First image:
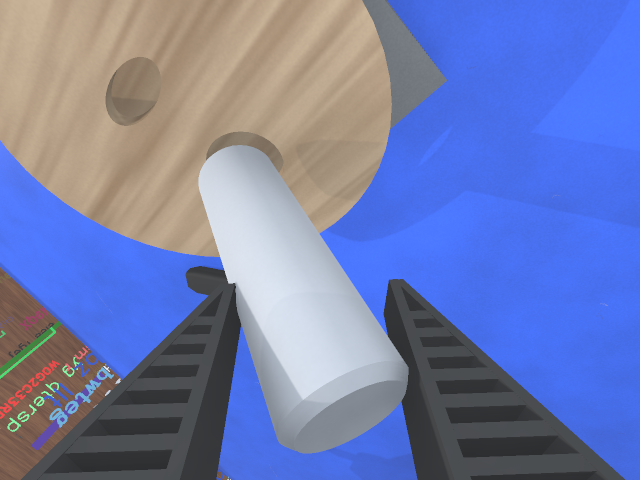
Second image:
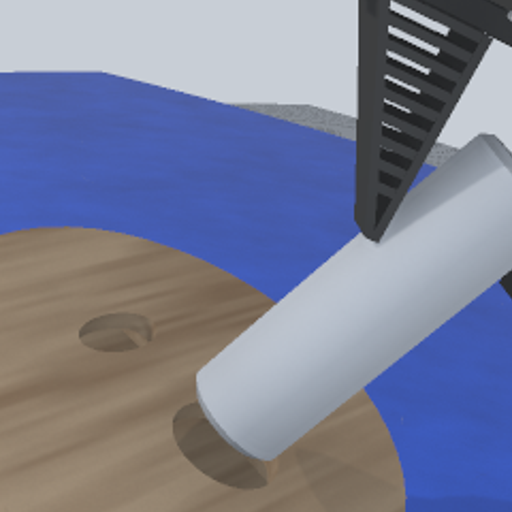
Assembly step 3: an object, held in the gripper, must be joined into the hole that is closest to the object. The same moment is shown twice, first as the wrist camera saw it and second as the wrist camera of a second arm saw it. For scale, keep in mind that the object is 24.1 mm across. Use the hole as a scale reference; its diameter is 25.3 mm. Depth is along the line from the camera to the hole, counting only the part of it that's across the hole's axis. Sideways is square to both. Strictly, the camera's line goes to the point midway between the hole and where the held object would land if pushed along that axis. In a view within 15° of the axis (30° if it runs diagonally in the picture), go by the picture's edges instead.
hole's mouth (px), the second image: [226, 444]
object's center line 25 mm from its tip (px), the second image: [319, 345]
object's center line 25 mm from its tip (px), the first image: [258, 223]

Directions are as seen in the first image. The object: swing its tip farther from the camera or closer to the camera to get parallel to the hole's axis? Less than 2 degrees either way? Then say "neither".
closer
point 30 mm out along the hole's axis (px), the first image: [237, 232]
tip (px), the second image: [230, 419]
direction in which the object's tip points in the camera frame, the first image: [-0.40, -0.61, 0.68]
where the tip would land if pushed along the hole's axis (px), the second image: [216, 440]

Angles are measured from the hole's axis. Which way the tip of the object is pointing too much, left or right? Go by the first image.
It points too much to the left.

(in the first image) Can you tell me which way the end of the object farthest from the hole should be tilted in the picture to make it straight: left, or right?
Left
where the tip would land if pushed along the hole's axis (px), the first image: [238, 165]
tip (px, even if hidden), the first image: [237, 178]
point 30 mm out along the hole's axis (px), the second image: [292, 343]
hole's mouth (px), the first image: [245, 165]
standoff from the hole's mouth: 6.6 mm
